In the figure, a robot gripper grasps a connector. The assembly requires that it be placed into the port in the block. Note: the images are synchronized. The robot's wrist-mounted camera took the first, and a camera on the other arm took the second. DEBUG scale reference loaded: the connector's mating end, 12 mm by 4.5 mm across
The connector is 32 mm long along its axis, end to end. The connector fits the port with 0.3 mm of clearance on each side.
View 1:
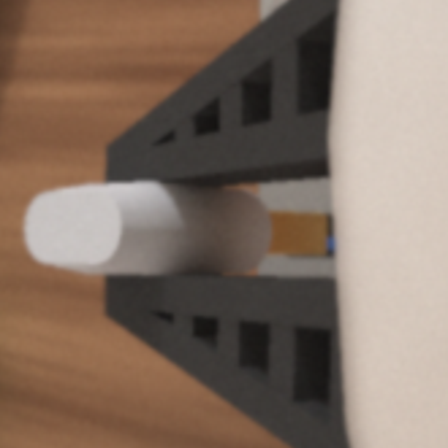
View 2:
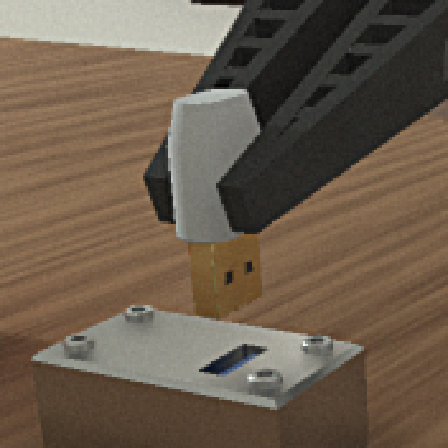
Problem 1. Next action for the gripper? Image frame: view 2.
It's lined up and straight, so guide it straight in.
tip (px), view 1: (282, 234)
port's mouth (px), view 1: (330, 235)
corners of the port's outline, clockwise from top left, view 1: (286, 214), (377, 211), (377, 257), (285, 257)
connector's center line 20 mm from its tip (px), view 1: (158, 230)
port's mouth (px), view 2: (234, 359)
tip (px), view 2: (229, 306)
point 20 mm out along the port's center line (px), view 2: (223, 235)
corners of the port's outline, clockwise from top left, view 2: (196, 370), (243, 343), (269, 348), (224, 376)
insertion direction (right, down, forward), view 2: [0.01, 0.91, 0.41]
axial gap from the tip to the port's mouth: 8.9 mm
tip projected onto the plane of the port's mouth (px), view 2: (234, 359)
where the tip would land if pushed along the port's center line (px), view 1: (329, 236)
